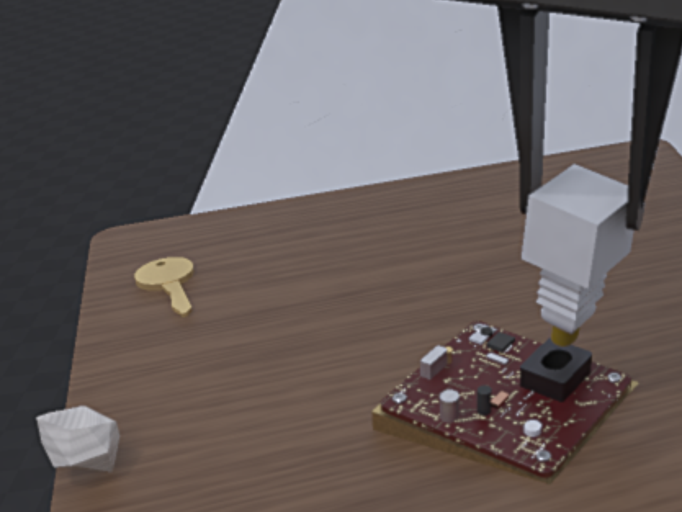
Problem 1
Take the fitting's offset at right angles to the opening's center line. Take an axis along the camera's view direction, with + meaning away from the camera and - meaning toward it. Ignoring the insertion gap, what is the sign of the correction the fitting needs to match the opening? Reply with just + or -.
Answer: -
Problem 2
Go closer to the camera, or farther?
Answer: Closer.
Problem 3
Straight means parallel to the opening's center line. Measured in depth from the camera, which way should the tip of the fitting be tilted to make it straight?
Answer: Toward the camera
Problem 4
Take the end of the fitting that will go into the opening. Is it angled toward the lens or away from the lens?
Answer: Away from the lens
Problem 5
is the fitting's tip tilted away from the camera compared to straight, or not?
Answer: yes
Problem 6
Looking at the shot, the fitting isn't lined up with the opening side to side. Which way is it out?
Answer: Right
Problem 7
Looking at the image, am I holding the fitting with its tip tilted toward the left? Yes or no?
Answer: Yes
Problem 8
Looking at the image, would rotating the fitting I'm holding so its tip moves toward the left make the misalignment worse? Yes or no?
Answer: Yes
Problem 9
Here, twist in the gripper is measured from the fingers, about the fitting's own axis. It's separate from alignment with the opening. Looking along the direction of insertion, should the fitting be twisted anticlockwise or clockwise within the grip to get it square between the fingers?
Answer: anticlockwise
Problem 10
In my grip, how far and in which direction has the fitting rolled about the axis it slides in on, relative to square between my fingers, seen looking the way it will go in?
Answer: 18.2° clockwise
